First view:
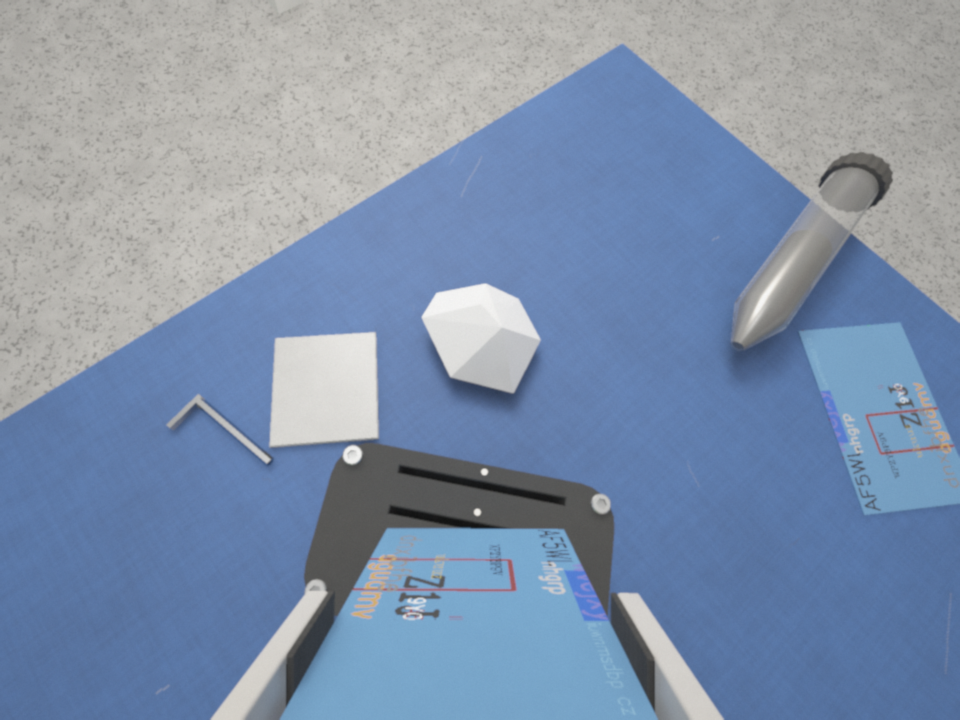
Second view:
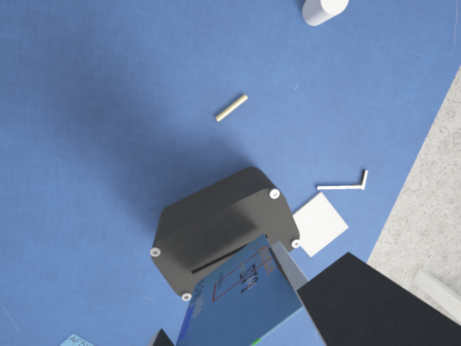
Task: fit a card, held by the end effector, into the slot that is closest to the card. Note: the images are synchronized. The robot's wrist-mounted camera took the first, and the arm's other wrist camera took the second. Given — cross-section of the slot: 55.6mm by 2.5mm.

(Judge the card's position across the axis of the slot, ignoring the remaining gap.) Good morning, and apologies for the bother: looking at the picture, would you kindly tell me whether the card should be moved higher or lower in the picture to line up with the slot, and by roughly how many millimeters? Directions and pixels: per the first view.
Higher, by 1 mm
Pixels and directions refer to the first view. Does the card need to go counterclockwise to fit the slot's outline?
No
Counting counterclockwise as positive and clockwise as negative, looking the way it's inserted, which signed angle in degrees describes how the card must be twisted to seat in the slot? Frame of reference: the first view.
-11°
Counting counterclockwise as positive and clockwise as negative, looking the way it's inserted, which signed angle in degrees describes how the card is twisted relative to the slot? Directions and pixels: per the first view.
11°
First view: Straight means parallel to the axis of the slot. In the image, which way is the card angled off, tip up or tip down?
Tip up
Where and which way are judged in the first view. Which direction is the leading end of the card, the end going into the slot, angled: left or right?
right
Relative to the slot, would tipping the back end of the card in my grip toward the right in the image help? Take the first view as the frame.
Yes
